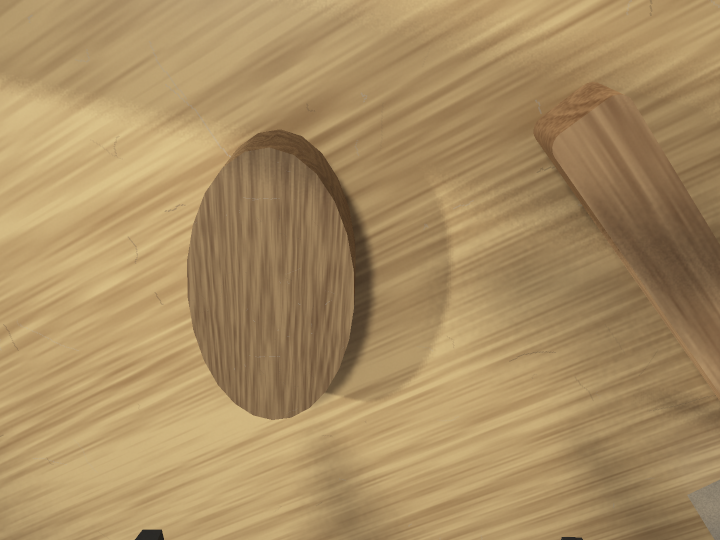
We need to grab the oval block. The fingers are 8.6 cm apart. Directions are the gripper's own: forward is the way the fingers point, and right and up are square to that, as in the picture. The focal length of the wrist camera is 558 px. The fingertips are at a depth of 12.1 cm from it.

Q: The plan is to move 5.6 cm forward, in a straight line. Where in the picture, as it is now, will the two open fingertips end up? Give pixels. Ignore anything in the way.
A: (222, 375) and (504, 379)

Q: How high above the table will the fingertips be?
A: 4.3 cm

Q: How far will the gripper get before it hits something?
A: All the way
